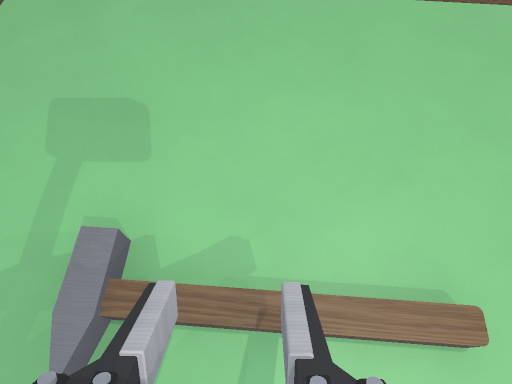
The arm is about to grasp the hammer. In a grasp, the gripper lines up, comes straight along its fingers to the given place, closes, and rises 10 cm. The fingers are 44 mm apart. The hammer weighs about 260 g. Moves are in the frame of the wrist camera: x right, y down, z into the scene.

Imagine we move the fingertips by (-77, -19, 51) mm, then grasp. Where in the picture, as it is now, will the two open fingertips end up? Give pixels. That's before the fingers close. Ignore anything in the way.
(63, 238) and (139, 239)

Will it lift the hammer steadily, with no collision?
Yes

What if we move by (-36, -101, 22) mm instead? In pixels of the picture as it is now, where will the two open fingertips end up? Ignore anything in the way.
(113, 77) and (203, 77)

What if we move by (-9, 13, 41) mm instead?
(178, 298) and (259, 300)

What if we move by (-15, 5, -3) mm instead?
(137, 312) and (243, 314)

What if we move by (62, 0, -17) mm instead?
(333, 313) and (452, 315)
